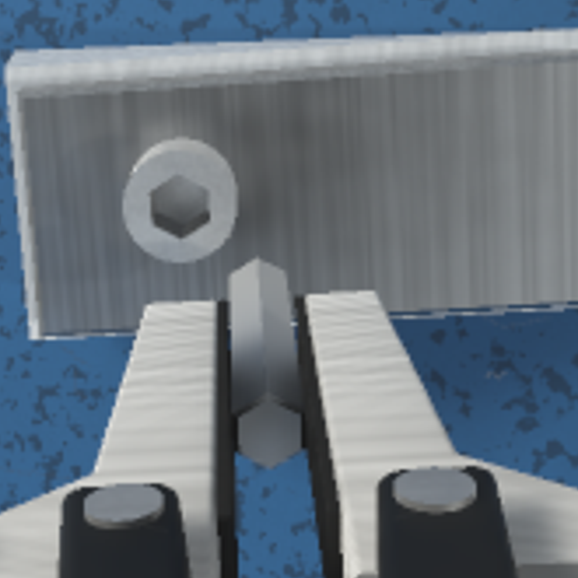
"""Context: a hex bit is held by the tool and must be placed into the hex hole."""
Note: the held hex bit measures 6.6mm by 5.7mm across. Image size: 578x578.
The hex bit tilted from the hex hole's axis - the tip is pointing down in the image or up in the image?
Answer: up
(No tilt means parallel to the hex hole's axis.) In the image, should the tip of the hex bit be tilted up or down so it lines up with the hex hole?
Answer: down
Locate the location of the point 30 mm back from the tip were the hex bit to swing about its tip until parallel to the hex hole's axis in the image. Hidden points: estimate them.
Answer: (266, 373)
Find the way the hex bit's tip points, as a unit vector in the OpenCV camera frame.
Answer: [0.03, -0.28, 0.96]
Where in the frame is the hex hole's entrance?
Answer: (179, 206)
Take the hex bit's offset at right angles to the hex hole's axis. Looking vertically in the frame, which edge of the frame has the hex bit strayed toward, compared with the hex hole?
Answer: The bottom edge
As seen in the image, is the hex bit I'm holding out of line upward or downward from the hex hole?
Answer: downward
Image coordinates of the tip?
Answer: (258, 287)
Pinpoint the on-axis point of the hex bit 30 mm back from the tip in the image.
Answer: (267, 397)
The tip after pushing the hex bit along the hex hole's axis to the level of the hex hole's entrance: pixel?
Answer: (257, 272)
